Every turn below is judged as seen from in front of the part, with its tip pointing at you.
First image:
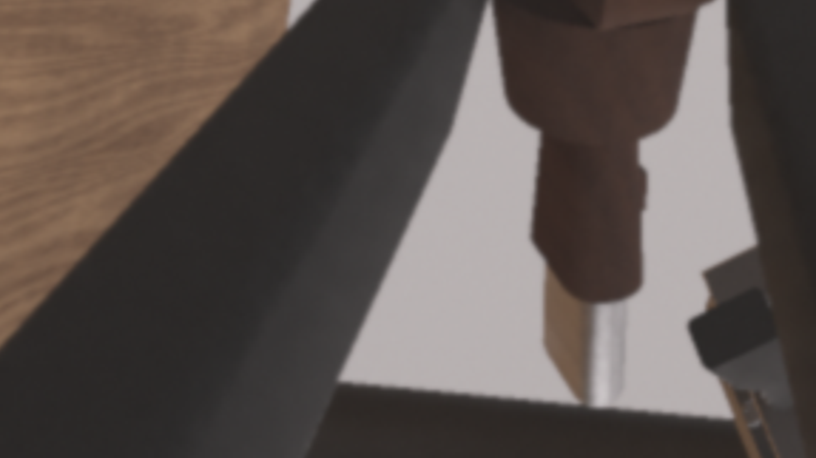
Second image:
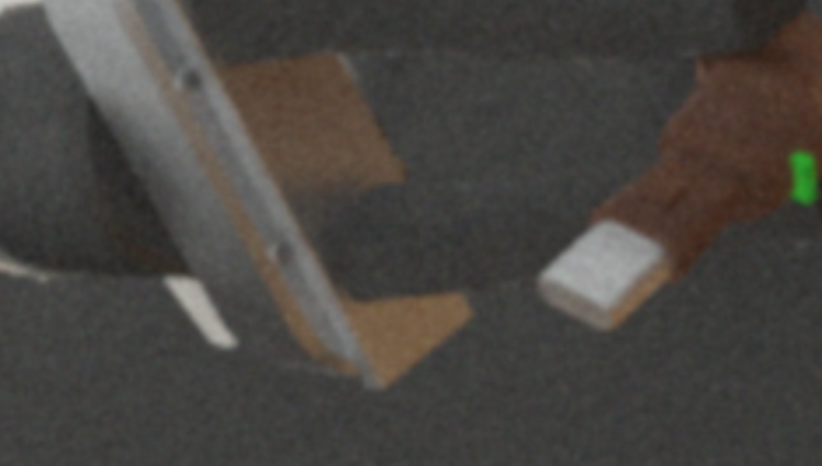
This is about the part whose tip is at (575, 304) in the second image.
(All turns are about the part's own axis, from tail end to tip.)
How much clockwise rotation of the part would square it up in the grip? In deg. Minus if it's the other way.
-27
